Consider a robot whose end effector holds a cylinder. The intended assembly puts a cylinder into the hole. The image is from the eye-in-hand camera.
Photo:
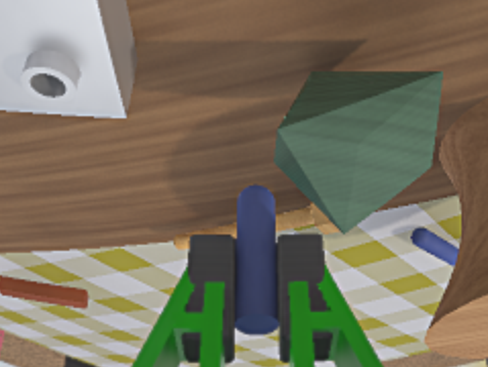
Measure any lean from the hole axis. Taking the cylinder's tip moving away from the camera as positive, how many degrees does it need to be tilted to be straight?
-14°
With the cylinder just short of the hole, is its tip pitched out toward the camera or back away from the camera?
Back away from the camera
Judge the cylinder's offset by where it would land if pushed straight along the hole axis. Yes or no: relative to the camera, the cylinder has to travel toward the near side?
Yes
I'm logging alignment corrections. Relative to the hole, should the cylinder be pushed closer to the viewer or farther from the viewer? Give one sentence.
It should be pushed closer to the viewer.
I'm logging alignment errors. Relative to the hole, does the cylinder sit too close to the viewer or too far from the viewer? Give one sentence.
It sits too far from the viewer.
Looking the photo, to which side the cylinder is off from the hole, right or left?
Right
